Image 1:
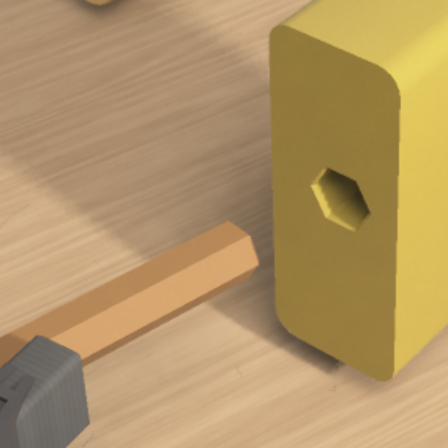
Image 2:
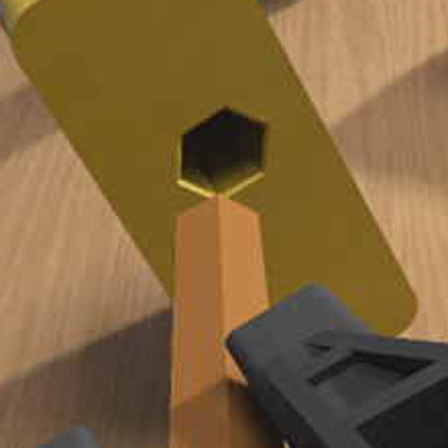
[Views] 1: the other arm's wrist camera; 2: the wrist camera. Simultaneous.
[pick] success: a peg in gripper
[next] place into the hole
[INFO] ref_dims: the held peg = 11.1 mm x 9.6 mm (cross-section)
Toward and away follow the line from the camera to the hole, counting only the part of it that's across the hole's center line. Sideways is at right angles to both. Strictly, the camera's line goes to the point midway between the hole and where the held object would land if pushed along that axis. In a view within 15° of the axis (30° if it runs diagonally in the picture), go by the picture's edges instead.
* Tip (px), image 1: (241, 247)
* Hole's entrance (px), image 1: (340, 199)
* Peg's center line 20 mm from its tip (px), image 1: (151, 294)
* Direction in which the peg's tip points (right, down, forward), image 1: [0.75, -0.35, 0.56]
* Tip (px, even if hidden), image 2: (214, 232)
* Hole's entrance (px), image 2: (222, 154)
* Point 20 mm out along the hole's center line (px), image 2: (256, 201)
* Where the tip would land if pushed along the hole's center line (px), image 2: (184, 181)
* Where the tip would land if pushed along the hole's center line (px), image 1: (314, 188)
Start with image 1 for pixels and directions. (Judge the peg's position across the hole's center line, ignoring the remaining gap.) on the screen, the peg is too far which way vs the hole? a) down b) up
b
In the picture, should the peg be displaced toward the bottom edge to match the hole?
Yes
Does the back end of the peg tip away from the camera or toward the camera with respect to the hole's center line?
Away
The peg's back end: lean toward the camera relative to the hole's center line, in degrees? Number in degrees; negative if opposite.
-4
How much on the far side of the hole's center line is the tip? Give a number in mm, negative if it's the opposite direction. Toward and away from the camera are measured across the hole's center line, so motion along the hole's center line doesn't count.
3.9
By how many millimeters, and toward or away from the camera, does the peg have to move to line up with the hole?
3.9 mm toward the camera.
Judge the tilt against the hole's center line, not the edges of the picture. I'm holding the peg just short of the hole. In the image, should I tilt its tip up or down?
Up
